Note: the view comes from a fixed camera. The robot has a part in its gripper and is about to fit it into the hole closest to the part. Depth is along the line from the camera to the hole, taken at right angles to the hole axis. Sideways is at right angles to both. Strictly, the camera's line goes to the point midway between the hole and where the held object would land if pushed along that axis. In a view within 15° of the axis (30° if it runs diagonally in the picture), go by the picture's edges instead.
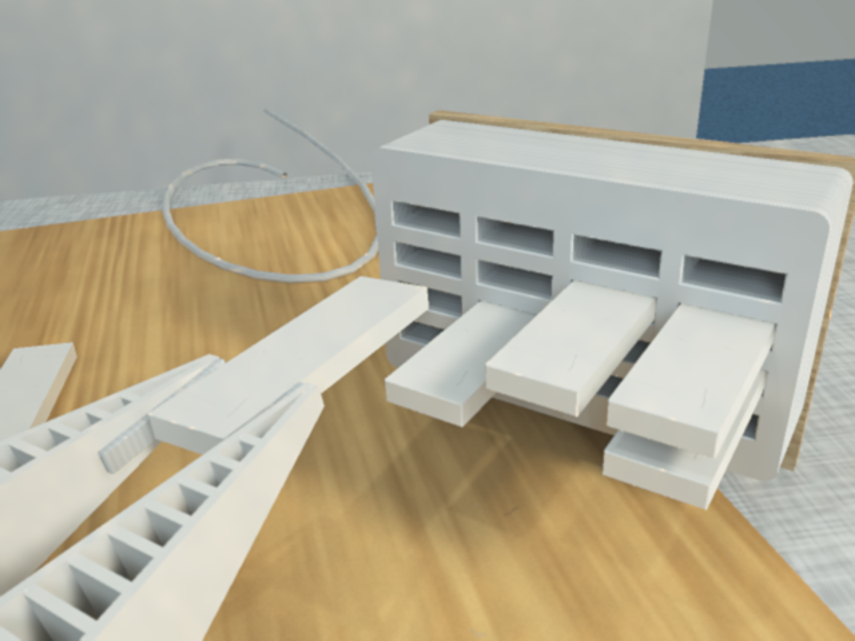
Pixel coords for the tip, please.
[394, 291]
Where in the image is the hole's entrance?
[426, 260]
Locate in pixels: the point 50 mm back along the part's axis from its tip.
[270, 379]
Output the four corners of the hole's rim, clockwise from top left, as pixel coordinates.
[394, 241], [460, 256], [460, 279], [395, 264]
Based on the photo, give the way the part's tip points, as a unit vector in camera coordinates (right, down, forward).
[0.51, -0.41, 0.76]
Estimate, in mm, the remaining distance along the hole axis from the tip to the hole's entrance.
16 mm
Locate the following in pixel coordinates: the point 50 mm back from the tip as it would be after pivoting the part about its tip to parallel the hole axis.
[264, 381]
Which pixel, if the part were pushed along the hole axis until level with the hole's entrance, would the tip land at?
[427, 269]
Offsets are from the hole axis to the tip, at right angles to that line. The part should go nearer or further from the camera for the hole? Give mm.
Nearer, 2 mm.
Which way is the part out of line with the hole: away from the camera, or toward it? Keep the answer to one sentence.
It is out of line away from the camera.
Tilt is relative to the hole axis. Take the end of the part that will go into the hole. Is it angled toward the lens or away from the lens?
Away from the lens
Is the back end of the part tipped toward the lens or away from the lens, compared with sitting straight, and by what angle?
Toward the lens, 2°
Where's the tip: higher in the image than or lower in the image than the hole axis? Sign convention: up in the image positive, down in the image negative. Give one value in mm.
-2
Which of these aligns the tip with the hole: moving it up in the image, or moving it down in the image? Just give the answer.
Up
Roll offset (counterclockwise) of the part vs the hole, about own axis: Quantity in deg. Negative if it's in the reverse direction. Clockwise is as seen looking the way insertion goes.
+3
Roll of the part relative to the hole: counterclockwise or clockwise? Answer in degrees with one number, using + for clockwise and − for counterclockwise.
-3
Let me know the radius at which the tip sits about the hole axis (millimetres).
3 mm
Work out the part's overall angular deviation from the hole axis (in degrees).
3°
